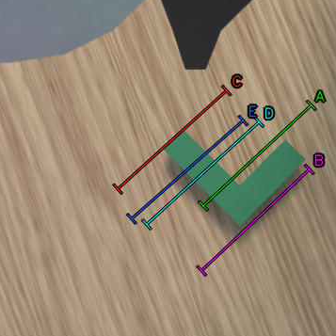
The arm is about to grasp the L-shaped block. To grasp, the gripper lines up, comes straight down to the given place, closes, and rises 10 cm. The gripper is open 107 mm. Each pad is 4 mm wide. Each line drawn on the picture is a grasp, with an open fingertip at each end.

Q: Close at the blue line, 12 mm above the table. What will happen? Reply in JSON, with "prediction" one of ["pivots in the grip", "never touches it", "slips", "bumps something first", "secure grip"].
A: {"prediction": "secure grip"}
